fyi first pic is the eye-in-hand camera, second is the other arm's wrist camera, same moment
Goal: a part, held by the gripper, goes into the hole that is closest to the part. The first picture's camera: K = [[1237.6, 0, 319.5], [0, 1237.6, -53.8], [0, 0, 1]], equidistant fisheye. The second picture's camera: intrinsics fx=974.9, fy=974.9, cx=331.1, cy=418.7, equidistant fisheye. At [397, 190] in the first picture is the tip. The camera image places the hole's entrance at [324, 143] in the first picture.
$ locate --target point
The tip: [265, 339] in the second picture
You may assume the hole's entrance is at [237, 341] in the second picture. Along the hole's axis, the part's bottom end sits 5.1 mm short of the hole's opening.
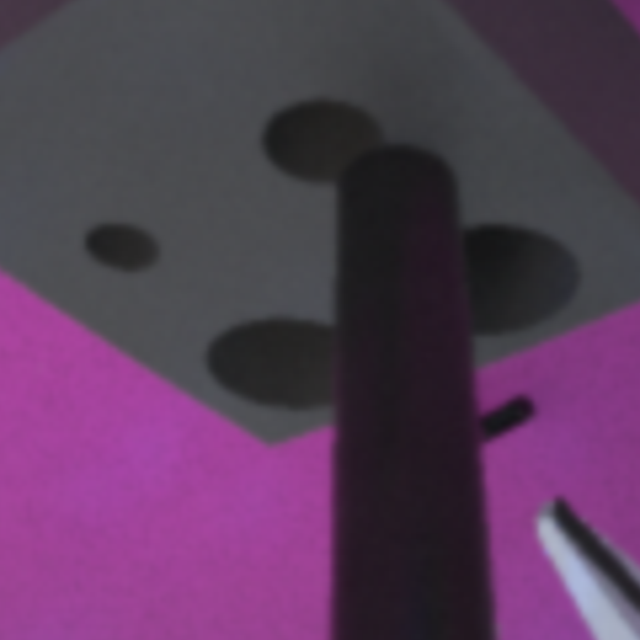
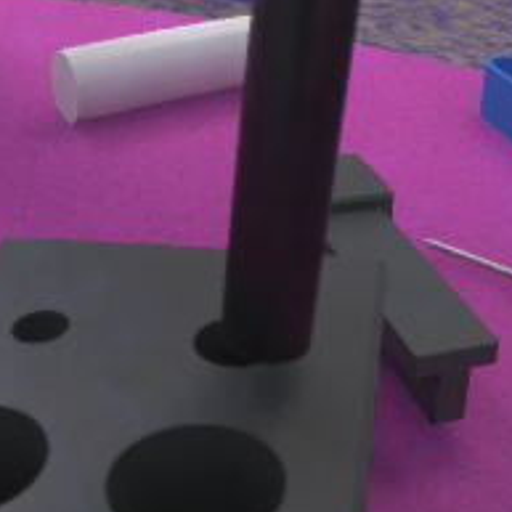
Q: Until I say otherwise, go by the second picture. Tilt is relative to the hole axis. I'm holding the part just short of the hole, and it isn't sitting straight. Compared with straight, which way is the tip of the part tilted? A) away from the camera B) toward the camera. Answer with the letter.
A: B
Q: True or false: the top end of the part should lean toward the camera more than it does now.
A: True
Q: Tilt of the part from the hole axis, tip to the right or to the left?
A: left
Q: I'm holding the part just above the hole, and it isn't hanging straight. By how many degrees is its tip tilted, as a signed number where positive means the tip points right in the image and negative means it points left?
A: -5.7°
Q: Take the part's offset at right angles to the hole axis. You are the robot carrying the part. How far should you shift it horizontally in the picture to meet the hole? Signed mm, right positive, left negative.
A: -4.1 mm
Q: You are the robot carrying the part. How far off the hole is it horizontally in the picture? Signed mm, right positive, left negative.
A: +4.1 mm
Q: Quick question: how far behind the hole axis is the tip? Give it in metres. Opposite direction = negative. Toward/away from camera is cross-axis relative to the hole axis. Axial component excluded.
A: -0.0072
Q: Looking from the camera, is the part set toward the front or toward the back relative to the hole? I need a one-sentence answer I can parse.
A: It is set toward the front.
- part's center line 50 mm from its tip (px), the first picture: [412, 608]
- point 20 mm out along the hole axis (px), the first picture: [314, 290]
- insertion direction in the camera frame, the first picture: [0.05, -0.61, 0.79]
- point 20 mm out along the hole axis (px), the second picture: [235, 223]
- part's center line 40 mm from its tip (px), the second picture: [297, 67]
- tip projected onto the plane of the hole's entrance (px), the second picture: [265, 368]
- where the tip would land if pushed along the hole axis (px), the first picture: [397, 156]
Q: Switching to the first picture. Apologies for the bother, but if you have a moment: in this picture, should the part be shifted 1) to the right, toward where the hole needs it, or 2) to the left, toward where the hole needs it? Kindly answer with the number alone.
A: 2
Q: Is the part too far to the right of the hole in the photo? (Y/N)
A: Y
